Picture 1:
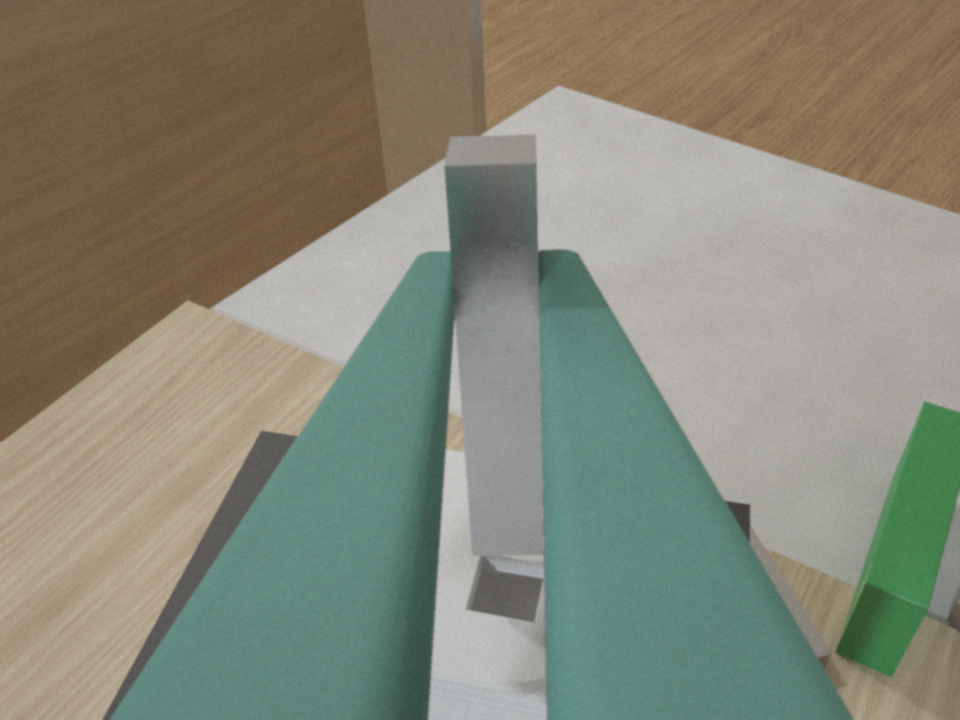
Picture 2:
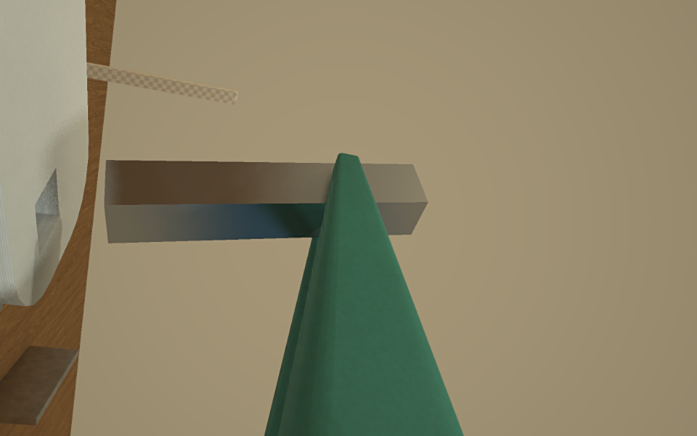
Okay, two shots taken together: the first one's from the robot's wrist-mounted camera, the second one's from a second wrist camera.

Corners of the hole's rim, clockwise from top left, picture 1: (480, 552), (546, 563), (534, 622), (464, 609)
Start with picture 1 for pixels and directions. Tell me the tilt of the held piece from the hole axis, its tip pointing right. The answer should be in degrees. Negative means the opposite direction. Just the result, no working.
0
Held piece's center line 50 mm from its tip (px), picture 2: (346, 200)
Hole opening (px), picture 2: (47, 210)
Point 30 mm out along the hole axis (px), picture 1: (502, 473)
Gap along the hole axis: 10 mm
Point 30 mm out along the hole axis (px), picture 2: (209, 233)
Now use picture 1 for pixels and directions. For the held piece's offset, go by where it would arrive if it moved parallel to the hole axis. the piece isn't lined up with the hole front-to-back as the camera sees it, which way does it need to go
forward, toward the camera
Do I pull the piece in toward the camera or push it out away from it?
Pull it in toward the camera, 5 mm.
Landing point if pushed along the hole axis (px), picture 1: (509, 564)
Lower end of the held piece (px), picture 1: (508, 531)
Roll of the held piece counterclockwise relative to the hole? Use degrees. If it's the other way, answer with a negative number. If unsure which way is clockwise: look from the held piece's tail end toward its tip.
11
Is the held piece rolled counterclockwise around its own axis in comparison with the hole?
Yes
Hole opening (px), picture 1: (506, 586)
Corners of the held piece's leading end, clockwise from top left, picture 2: (105, 159), (109, 199), (108, 243), (104, 205)
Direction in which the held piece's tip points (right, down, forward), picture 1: [0.05, 0.85, 0.52]
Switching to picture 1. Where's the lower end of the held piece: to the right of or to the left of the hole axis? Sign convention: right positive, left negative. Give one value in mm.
1
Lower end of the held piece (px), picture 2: (107, 201)
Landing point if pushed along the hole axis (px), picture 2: (55, 194)
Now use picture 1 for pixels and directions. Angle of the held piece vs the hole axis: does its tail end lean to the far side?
Yes
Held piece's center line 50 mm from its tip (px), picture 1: (496, 262)
